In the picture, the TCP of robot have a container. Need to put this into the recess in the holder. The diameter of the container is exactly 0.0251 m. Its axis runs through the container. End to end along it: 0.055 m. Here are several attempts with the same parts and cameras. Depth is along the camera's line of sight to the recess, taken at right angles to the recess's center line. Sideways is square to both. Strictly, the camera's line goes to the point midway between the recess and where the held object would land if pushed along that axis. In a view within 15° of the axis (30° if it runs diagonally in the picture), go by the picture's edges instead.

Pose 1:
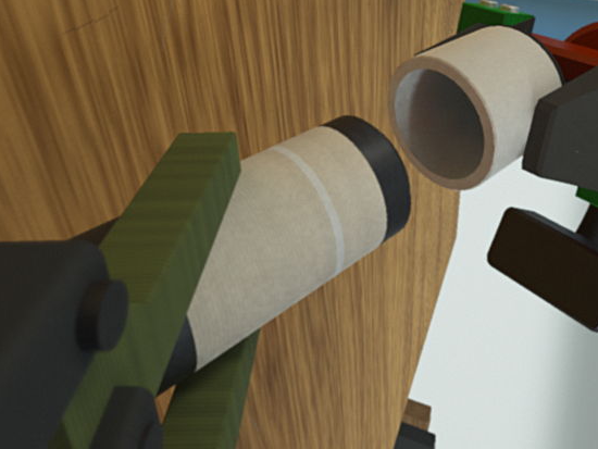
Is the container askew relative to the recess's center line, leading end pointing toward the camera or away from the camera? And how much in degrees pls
0 degrees
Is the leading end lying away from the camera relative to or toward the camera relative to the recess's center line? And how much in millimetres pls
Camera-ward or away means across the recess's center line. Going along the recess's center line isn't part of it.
Toward, 3 mm

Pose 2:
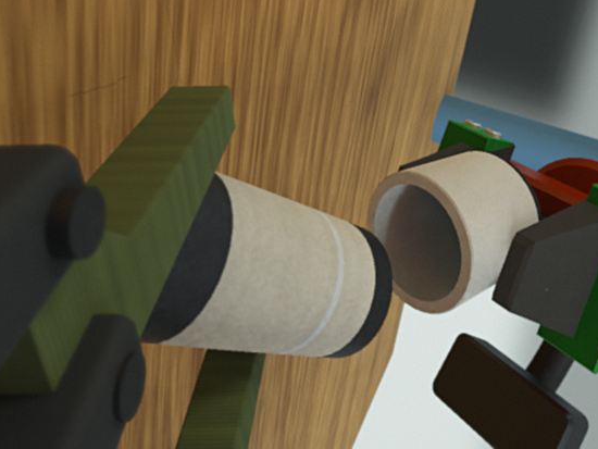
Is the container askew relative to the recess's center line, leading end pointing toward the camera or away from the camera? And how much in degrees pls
Away, 22 degrees

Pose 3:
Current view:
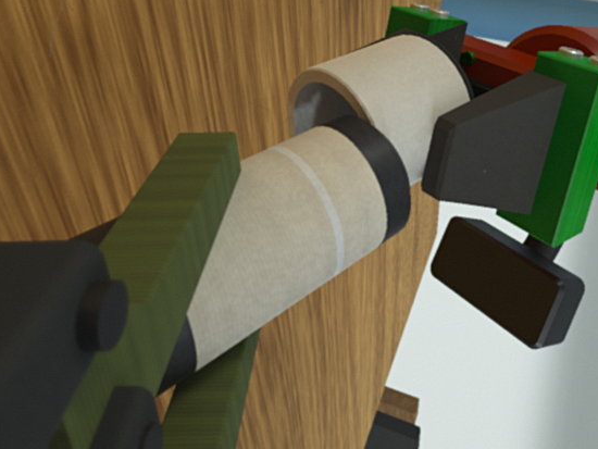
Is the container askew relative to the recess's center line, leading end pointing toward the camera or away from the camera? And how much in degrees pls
0 degrees
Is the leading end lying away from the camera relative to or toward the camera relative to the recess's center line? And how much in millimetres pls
Toward, 9 mm

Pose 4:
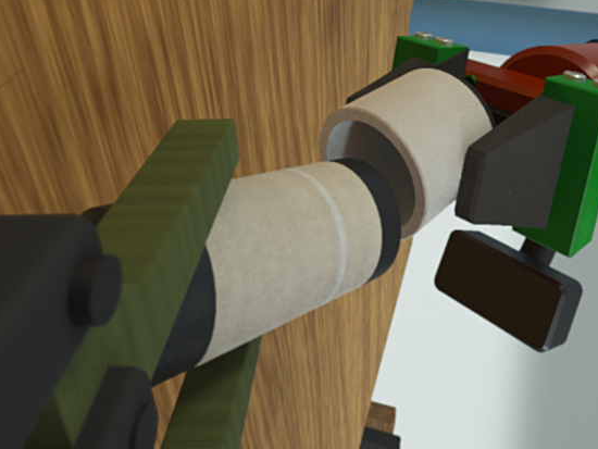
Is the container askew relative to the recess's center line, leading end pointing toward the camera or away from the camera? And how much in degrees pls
Away, 15 degrees
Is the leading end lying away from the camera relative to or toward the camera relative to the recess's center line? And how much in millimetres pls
Toward, 2 mm

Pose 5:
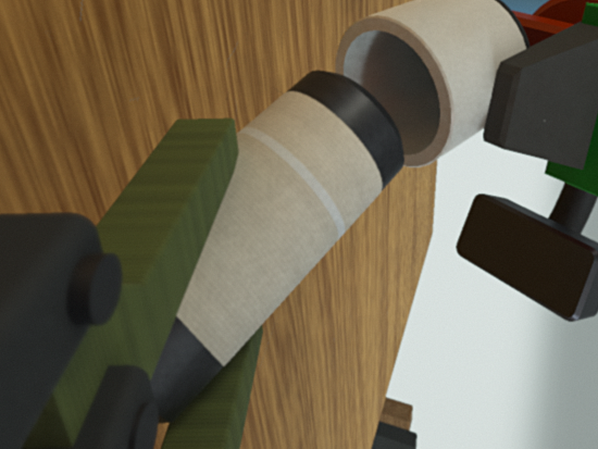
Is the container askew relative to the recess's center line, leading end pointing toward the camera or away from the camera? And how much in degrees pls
Toward, 12 degrees
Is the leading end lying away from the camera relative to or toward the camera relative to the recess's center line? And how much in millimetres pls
Toward, 2 mm

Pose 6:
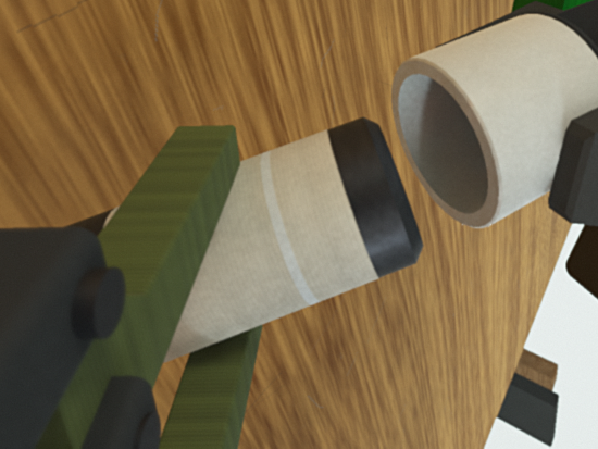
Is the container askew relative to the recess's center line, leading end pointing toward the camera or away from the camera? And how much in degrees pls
Toward, 19 degrees
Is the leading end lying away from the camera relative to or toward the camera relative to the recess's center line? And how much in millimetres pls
Toward, 4 mm

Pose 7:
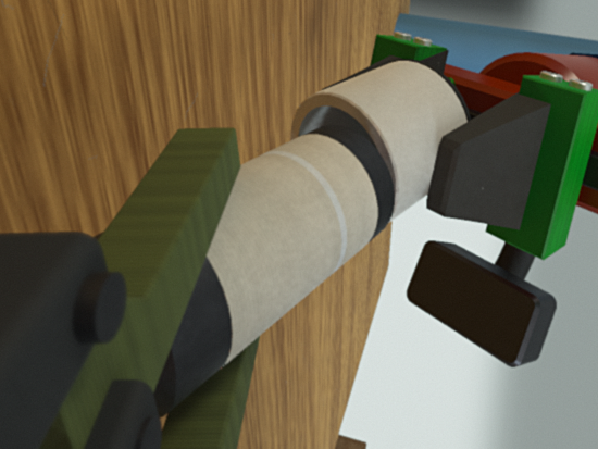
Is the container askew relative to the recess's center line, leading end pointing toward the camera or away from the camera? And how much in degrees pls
Away, 8 degrees
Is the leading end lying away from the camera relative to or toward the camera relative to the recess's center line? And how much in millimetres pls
Toward, 4 mm

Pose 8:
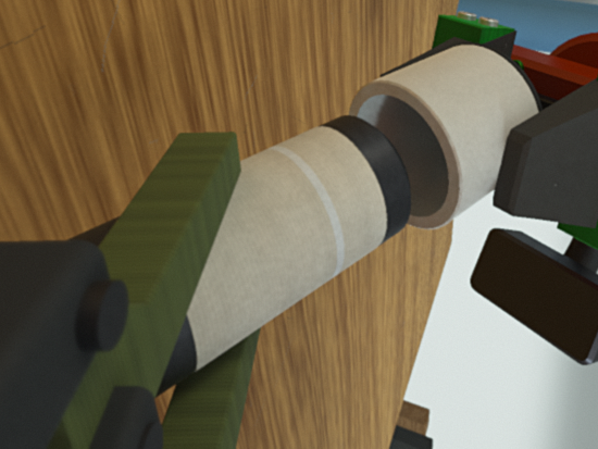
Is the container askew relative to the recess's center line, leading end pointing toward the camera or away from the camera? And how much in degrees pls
0 degrees
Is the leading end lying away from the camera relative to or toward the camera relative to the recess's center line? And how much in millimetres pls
0 mm
